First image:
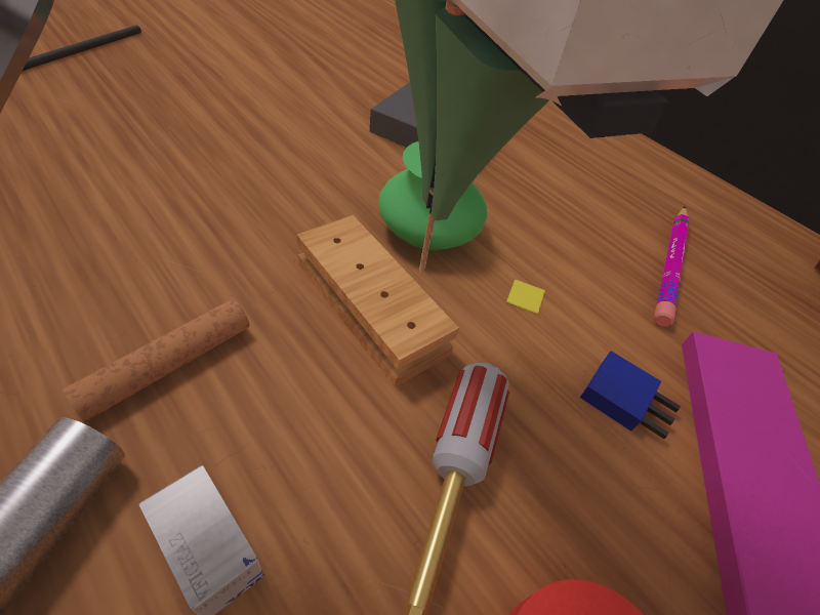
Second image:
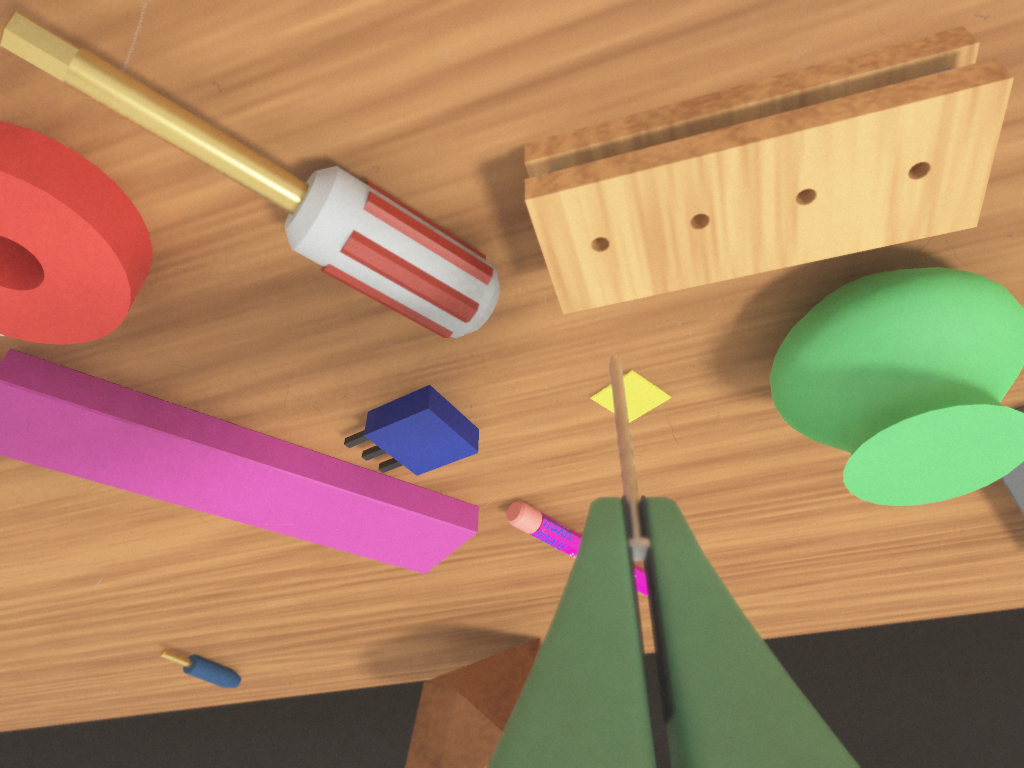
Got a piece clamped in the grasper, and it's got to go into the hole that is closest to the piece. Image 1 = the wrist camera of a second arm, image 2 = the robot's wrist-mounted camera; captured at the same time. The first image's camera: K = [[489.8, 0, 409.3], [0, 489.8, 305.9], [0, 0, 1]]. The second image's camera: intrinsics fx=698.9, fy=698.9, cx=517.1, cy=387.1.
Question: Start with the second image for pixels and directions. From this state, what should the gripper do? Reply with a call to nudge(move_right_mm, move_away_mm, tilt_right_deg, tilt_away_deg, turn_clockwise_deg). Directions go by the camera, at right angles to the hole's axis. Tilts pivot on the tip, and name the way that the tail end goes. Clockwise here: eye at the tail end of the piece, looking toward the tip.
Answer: nudge(-0.1, 0.1, 0, 0, 0)

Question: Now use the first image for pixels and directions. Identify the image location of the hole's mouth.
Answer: (411, 325)

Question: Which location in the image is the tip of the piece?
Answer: (420, 275)

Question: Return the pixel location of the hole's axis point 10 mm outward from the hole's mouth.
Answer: (414, 309)

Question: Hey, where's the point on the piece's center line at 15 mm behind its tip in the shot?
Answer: (426, 244)

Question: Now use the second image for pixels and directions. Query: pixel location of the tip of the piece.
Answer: (613, 351)

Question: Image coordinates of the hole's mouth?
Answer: (600, 245)

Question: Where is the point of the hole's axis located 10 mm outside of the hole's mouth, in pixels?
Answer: (604, 278)

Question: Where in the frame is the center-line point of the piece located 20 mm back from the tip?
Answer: (625, 446)

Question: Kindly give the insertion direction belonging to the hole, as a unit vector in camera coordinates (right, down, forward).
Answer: [0.00, -0.76, 0.65]

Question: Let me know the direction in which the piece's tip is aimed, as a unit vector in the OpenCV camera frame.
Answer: [0.00, -0.76, 0.65]

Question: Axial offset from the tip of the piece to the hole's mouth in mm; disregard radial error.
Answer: 29.1 mm

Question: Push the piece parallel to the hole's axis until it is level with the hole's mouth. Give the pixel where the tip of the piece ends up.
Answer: (600, 244)

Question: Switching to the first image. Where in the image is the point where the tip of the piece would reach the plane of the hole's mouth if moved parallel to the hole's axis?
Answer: (411, 325)
